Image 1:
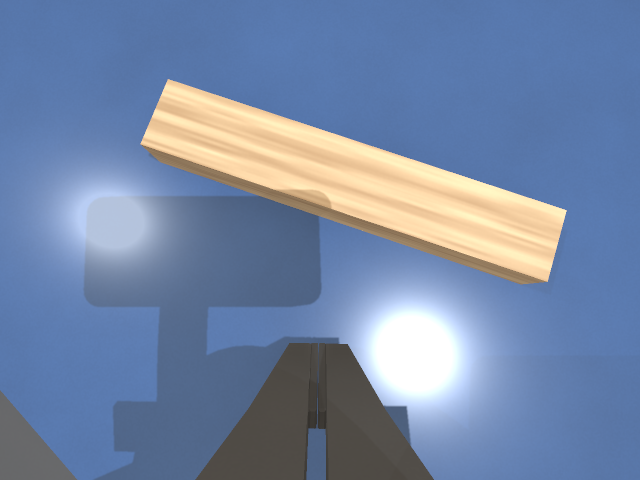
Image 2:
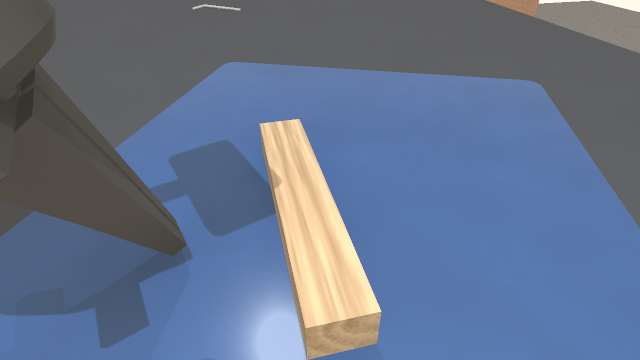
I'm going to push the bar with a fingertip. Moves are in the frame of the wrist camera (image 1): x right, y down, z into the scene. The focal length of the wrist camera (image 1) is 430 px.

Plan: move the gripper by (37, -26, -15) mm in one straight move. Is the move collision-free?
Yes

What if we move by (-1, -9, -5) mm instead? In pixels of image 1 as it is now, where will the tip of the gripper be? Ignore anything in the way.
(316, 323)

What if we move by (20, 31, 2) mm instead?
(382, 449)

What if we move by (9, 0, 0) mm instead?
(346, 350)

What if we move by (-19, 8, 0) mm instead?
(254, 375)
